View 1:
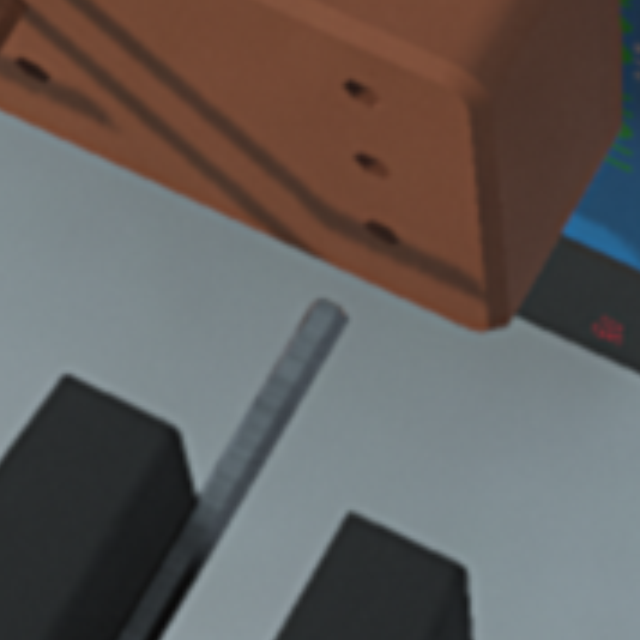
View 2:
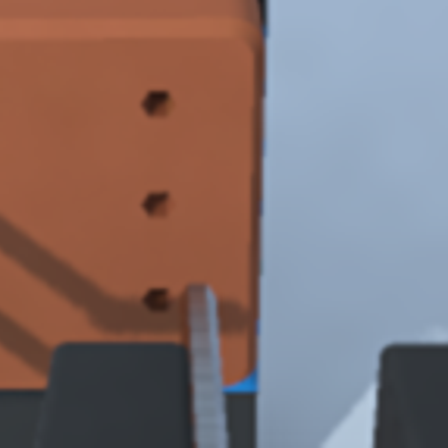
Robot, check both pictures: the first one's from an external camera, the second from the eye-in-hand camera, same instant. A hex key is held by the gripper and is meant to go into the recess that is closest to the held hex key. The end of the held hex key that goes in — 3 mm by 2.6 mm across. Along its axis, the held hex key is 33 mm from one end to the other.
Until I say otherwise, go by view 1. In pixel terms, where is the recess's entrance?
(372, 165)

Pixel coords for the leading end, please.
(331, 308)

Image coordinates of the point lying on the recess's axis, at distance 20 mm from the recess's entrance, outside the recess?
(237, 394)

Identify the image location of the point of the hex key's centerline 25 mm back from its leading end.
(157, 604)

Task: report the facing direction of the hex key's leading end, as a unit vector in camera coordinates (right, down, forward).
[0.45, -0.84, 0.30]

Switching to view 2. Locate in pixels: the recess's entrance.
(158, 204)

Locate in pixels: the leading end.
(196, 294)

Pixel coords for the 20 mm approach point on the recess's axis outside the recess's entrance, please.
(162, 390)

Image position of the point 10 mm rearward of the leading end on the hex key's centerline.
(203, 399)

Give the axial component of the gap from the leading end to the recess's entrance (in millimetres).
11 mm

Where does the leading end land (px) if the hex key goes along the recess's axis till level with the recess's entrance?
(190, 198)

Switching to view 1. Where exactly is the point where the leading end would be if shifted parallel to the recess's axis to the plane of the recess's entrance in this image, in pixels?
(408, 178)

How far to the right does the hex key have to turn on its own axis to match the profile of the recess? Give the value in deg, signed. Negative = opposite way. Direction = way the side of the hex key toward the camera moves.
-1

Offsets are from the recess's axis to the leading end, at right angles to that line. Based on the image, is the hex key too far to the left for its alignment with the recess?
No

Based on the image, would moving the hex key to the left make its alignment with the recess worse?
No

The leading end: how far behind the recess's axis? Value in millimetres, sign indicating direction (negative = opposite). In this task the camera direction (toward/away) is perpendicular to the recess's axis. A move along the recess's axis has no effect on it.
-2

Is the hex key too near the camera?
Yes

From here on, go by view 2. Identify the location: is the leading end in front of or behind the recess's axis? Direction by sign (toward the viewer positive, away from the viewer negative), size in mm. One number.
1
